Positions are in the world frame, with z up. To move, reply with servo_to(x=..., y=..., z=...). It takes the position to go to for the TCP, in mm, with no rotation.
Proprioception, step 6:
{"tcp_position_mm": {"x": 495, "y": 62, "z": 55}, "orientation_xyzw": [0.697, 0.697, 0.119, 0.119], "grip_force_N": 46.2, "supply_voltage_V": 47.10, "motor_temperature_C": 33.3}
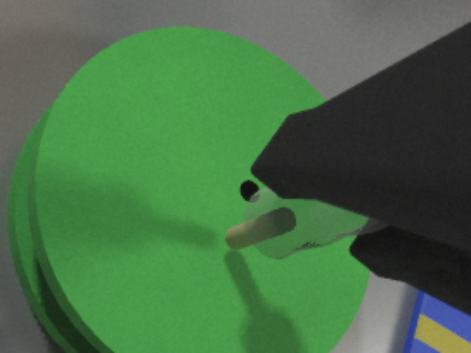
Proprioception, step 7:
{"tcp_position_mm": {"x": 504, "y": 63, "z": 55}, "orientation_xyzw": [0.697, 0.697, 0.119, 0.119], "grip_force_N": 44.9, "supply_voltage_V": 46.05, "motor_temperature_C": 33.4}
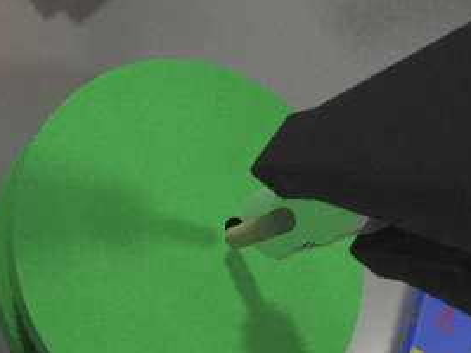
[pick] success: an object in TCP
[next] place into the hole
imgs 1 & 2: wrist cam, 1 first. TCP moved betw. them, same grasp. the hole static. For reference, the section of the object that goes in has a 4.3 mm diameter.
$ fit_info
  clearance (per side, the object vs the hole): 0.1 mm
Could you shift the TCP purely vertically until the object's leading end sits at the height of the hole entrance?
servo_to(x=504, y=63, z=52)

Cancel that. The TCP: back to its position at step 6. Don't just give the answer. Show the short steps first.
Now at {"x": 504, "y": 63, "z": 55}
Move by {"x": -9, "y": -1, "z": 0}
x: 504 - 9 = 495
y: 63 - 1 = 62
z: 55 + 0 = 55
=> servo_to(x=495, y=62, z=55)
